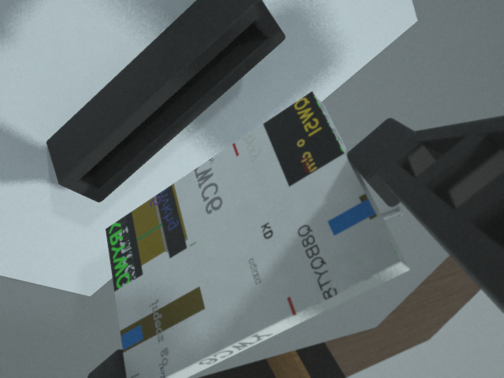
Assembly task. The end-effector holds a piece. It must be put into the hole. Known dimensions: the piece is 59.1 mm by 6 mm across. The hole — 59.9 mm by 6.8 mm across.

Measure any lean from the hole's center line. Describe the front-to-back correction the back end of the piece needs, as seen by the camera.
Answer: Leaning toward the camera
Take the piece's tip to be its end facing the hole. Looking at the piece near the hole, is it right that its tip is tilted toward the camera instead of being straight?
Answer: Yes
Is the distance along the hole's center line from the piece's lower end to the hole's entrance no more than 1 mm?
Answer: No
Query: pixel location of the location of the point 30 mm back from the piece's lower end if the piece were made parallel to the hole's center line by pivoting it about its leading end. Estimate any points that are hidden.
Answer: (268, 275)
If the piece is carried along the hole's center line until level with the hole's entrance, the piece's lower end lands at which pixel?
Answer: (172, 112)
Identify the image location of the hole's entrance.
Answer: (172, 111)
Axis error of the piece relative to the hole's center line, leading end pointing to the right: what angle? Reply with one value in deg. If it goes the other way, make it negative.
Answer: 10.9
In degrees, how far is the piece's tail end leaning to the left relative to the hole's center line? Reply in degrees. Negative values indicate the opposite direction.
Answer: 10.9
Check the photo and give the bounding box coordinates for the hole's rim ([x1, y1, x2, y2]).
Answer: [80, 21, 268, 189]
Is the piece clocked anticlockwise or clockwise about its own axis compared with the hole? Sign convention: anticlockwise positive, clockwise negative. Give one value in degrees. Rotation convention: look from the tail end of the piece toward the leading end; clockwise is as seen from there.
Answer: 3.1
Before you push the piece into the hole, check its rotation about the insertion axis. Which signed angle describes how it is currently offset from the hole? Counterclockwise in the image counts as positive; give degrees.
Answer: +3.1°
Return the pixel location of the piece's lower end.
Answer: (207, 170)
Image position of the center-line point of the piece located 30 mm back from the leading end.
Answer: (244, 291)
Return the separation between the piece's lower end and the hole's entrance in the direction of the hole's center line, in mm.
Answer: 22.5 mm
